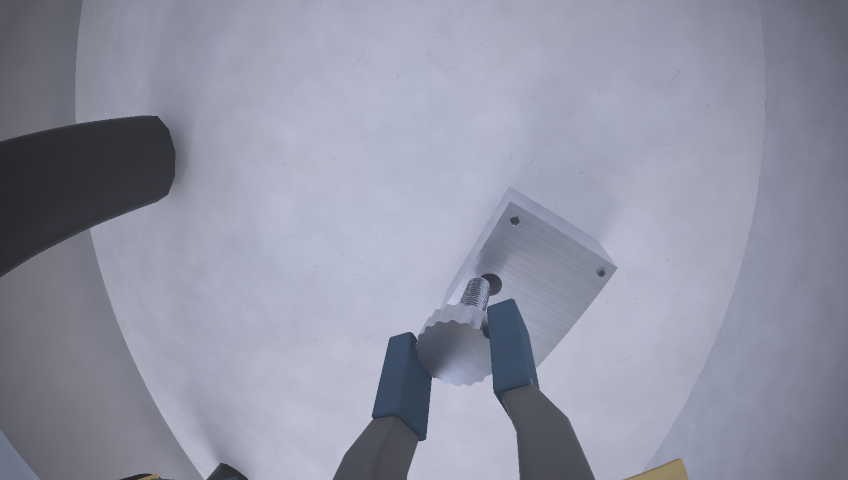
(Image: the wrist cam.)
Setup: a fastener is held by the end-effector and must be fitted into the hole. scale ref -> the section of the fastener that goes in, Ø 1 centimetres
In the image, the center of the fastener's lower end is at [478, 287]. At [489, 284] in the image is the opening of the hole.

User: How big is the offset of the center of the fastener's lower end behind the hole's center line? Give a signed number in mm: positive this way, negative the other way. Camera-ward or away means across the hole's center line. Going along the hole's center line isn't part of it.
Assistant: -1.4
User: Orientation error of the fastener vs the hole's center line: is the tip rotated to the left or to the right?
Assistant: right
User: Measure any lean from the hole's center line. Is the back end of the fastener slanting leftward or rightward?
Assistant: It slants leftward.
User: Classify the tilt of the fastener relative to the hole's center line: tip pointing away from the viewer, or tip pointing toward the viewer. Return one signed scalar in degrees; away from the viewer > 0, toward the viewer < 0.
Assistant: -0.3
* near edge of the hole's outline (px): [491, 273]
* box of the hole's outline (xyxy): [477, 273, 502, 295]
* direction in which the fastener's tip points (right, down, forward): [0.29, -0.31, 0.91]
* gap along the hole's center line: 6.9 mm
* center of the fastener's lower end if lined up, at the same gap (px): [488, 292]
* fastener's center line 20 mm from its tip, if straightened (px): [474, 313]
